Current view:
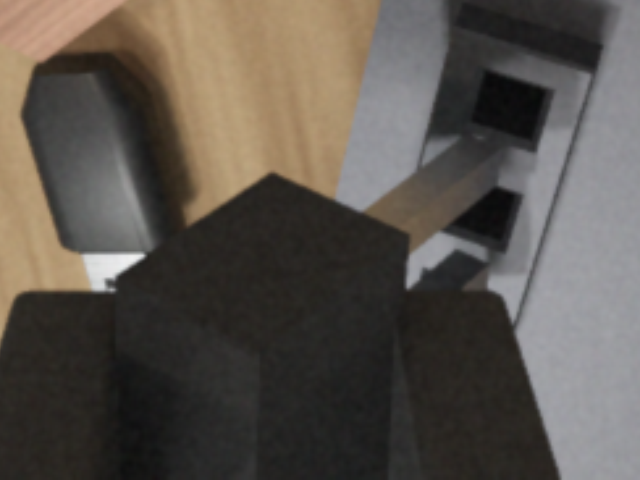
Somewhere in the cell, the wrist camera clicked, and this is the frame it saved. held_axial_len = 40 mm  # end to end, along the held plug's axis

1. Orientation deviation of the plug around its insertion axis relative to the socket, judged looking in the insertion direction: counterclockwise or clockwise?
counterclockwise
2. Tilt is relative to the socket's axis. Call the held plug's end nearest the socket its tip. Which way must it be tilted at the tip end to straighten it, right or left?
left
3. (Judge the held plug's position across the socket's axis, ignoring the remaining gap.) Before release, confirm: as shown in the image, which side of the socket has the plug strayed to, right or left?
Right
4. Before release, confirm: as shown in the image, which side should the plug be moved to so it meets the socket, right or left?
Left
